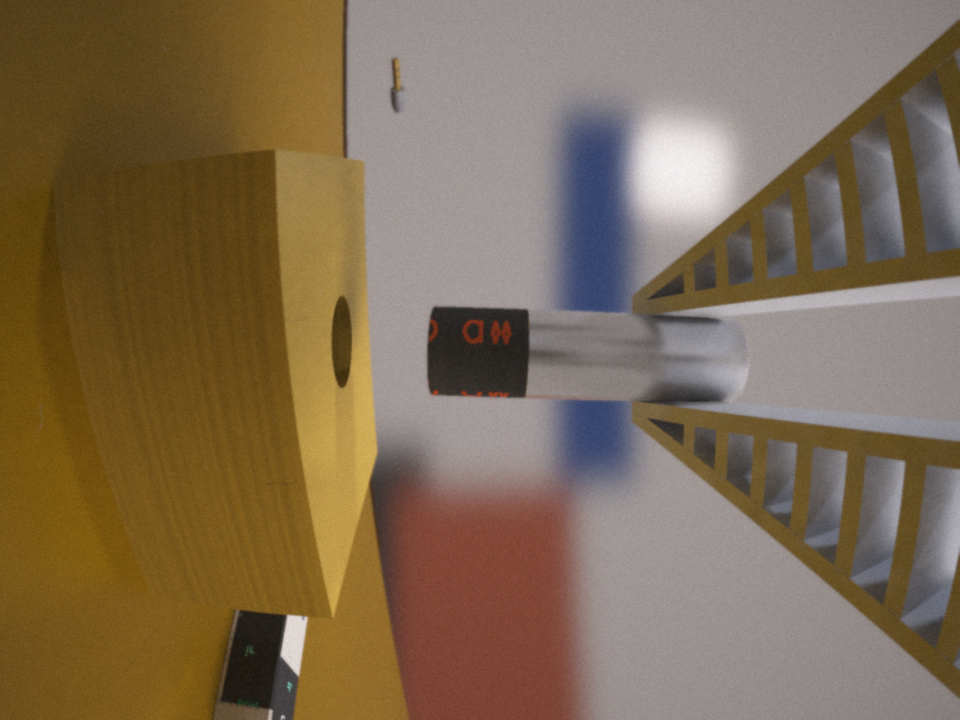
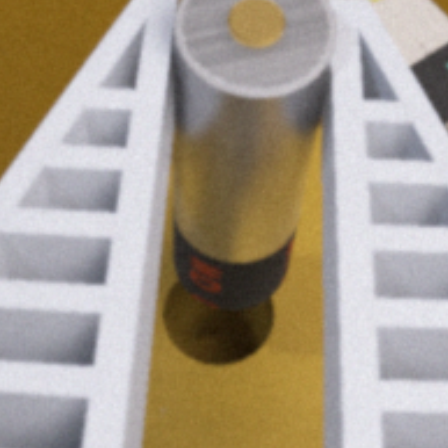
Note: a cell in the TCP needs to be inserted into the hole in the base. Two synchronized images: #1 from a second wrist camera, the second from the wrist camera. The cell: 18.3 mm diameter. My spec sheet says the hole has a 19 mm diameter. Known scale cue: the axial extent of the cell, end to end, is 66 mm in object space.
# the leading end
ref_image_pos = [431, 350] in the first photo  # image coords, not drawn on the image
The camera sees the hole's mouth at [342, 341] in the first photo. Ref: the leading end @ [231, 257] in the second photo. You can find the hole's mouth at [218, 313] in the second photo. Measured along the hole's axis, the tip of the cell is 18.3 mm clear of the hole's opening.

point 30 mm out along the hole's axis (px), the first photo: [488, 341]
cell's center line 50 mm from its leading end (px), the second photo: [248, 94]
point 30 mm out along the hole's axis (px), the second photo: [219, 232]
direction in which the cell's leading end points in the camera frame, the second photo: [-0.05, 0.48, 0.88]
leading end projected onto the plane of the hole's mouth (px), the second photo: [229, 304]
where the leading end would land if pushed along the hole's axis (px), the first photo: [344, 350]
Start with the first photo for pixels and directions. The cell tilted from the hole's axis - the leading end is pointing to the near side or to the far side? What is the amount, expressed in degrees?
far side, 3°
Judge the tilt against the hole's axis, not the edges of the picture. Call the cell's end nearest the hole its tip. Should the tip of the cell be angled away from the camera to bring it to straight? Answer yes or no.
no
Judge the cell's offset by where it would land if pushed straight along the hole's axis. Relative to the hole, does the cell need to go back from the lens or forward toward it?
Forward toward the lens, 2 mm.
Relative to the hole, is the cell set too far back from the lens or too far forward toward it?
Too far back from the lens, 2 mm.
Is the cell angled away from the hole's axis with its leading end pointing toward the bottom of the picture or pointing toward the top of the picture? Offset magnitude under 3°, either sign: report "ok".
ok
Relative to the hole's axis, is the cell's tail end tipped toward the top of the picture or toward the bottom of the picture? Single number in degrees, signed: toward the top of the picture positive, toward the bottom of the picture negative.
-2
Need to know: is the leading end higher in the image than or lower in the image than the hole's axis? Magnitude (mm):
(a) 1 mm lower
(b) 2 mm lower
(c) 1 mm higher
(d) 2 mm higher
b
